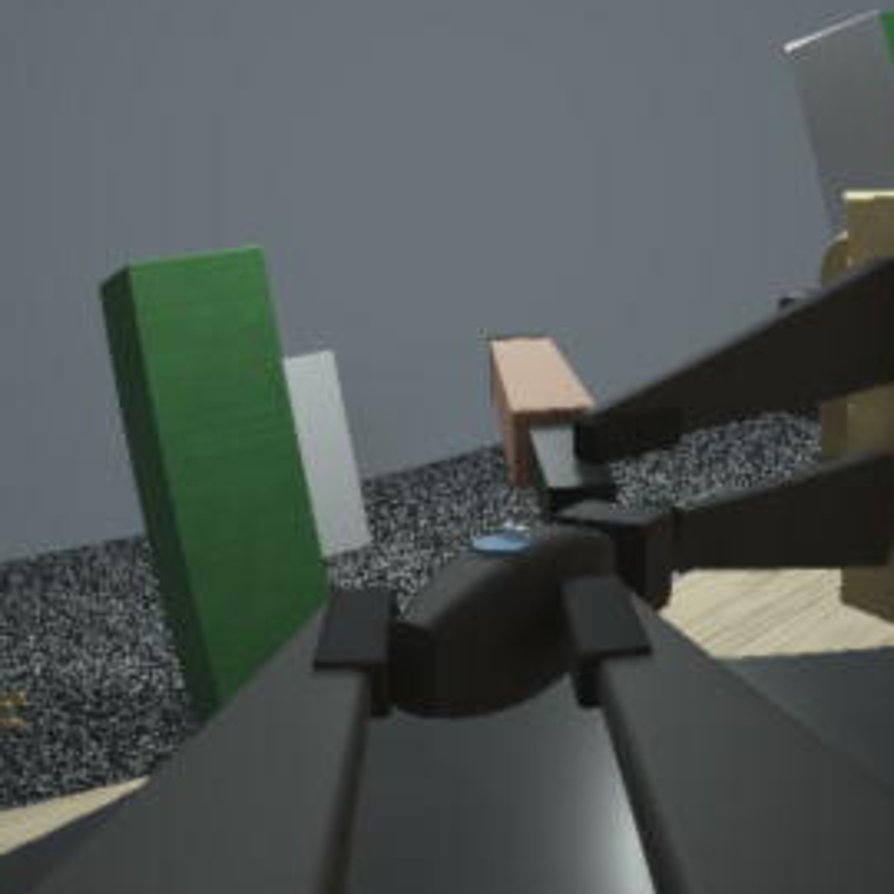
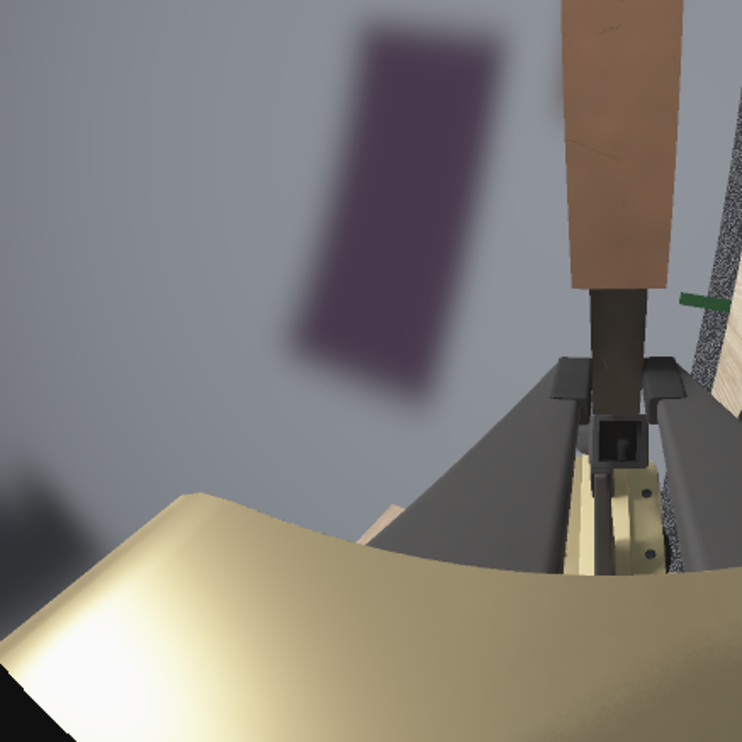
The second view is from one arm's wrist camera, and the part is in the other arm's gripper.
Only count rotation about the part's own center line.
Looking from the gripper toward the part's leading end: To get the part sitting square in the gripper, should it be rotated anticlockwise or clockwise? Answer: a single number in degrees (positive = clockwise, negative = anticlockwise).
-3
